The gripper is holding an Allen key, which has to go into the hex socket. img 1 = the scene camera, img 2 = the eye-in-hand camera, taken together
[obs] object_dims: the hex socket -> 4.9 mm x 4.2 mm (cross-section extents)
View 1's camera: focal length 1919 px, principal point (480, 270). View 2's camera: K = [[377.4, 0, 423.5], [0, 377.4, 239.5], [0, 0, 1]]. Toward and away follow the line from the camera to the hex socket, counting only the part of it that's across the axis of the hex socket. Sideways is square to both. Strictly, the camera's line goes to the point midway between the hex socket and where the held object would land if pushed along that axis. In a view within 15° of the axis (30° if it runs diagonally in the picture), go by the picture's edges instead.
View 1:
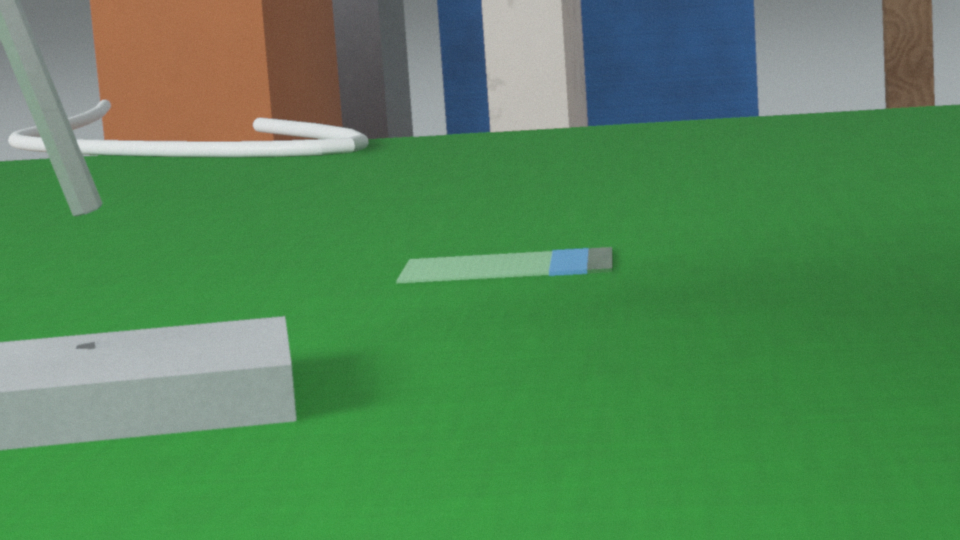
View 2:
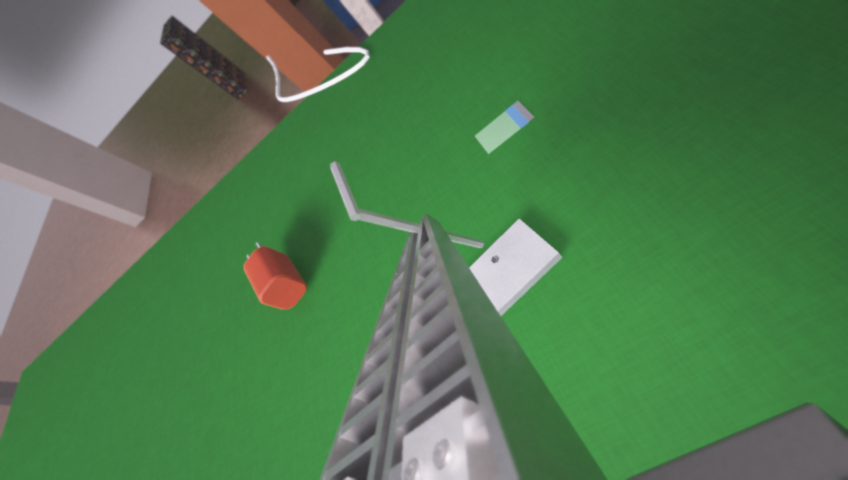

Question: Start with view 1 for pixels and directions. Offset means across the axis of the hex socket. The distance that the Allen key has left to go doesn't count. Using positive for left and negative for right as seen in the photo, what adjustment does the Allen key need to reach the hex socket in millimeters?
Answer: +1 mm
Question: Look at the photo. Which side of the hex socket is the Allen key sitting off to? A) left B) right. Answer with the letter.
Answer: B
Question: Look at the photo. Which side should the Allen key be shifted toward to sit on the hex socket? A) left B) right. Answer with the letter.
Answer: A
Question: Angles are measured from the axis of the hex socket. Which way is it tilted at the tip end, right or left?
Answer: right
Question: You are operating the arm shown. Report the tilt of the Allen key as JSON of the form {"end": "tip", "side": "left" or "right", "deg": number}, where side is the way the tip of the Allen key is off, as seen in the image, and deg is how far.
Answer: {"end": "tip", "side": "right", "deg": 15.9}
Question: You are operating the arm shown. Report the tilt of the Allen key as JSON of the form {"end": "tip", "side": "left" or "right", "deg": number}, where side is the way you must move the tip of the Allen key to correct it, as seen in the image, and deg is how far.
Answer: {"end": "tip", "side": "left", "deg": 15.9}
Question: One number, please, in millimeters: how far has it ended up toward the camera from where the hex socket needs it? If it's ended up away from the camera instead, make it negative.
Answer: -2 mm
